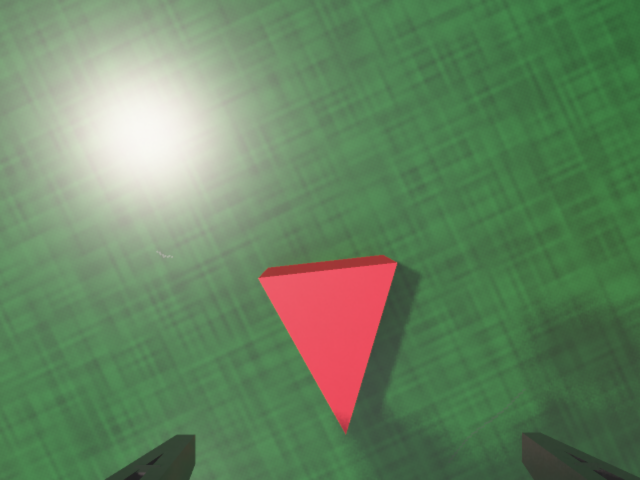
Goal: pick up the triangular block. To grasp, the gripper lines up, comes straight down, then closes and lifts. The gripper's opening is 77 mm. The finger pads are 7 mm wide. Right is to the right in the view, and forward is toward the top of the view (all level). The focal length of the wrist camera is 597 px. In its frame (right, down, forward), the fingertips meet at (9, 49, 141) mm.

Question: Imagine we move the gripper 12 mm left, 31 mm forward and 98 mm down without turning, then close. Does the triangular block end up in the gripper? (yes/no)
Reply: yes

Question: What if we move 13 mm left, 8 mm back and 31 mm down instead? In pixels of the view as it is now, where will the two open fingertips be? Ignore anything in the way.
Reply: (171, 433) and (438, 431)
